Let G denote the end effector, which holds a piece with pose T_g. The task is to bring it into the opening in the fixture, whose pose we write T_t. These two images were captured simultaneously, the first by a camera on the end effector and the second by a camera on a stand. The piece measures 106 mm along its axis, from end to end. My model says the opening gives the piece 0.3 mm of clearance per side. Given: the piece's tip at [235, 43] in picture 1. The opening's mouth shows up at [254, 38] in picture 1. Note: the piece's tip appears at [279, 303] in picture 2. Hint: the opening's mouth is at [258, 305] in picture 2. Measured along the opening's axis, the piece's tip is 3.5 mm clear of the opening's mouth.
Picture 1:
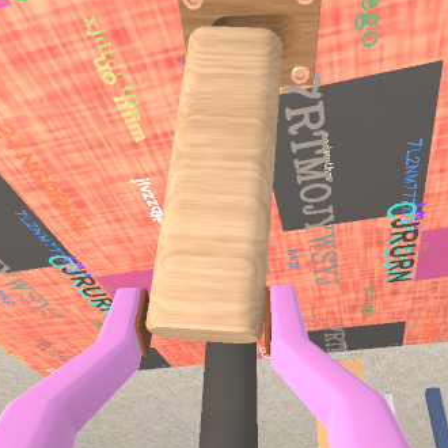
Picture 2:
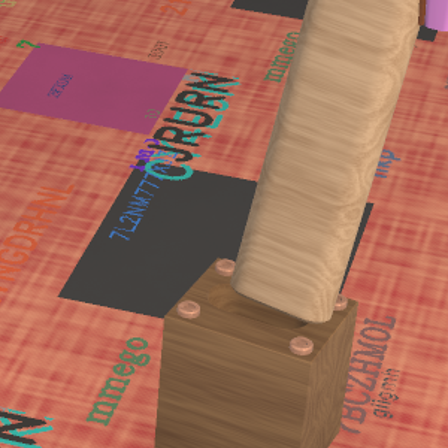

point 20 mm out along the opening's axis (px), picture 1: [254, 71]
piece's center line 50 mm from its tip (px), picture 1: [222, 164]
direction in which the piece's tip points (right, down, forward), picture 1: [0.08, -0.95, 0.31]
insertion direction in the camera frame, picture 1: [0.01, -0.86, 0.52]
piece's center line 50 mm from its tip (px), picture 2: [324, 150]
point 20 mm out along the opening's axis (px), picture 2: [265, 250]
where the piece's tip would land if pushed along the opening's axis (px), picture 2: [278, 312]
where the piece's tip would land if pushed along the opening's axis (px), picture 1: [235, 38]

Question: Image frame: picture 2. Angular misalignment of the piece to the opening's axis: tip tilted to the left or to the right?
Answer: left

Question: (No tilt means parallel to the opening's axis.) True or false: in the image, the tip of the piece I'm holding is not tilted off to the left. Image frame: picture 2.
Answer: False

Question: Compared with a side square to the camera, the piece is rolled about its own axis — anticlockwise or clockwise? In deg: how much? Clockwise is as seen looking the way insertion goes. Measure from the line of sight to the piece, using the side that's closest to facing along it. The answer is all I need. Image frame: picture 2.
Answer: clockwise, 16.6 degrees

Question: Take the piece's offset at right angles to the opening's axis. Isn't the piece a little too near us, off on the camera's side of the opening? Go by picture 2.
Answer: Yes

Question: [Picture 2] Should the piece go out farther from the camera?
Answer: Yes

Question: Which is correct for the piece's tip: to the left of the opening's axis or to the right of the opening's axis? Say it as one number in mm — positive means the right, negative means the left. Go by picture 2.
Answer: 6

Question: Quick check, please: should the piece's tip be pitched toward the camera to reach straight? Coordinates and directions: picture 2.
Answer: No

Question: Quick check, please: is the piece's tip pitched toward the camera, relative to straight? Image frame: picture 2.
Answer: Yes

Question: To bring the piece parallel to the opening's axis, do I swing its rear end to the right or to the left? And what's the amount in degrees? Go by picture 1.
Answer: right, 4.0 degrees

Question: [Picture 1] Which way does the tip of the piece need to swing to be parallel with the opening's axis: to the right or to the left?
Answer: left

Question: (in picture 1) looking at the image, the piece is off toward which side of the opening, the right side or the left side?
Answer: the left side
